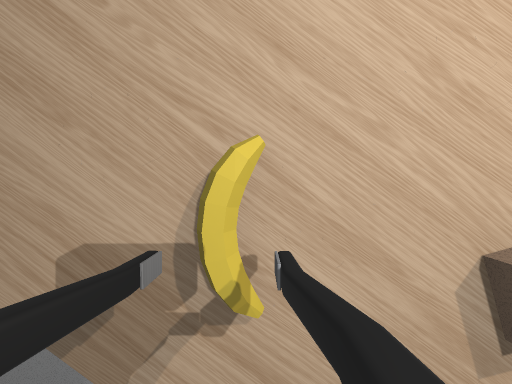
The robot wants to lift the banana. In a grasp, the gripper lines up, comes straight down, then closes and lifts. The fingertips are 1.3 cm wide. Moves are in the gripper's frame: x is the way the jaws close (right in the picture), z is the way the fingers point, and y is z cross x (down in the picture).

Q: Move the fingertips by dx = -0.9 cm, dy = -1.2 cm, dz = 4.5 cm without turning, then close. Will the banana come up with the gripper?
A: Yes.

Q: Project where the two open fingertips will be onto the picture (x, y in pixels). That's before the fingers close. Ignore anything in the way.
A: [177, 227] and [260, 227]

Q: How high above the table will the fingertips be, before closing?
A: 0.7 cm

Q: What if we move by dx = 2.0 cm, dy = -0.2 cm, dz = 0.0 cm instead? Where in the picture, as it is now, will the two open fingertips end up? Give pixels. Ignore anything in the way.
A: [195, 258] and [308, 258]

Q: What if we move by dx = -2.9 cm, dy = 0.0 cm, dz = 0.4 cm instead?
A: [119, 258] and [226, 259]
